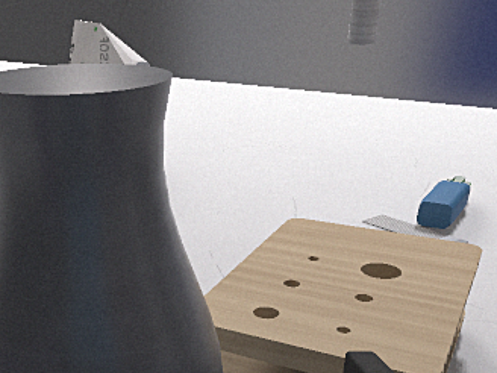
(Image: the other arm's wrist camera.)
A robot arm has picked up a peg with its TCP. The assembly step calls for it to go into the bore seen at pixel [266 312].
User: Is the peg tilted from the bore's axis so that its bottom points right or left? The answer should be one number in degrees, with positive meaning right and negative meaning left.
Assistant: 0

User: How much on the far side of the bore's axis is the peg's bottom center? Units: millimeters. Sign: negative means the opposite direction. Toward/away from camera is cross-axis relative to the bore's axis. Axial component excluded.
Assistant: -6.2

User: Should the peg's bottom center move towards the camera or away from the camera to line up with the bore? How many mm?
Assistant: Away, 6.2 mm

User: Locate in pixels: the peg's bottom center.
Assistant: [360, 43]

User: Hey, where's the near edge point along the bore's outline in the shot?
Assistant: [265, 318]

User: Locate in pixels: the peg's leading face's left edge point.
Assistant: [347, 43]

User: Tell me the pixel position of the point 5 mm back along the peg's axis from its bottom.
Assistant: [364, 15]

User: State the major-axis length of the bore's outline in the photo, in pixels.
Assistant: 26 px

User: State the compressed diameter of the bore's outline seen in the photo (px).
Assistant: 12 px

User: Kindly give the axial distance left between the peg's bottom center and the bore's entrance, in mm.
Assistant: 67.0 mm

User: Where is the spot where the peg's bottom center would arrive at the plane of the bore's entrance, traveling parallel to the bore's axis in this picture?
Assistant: [320, 328]

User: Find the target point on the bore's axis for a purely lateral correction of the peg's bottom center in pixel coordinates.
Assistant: [289, 40]
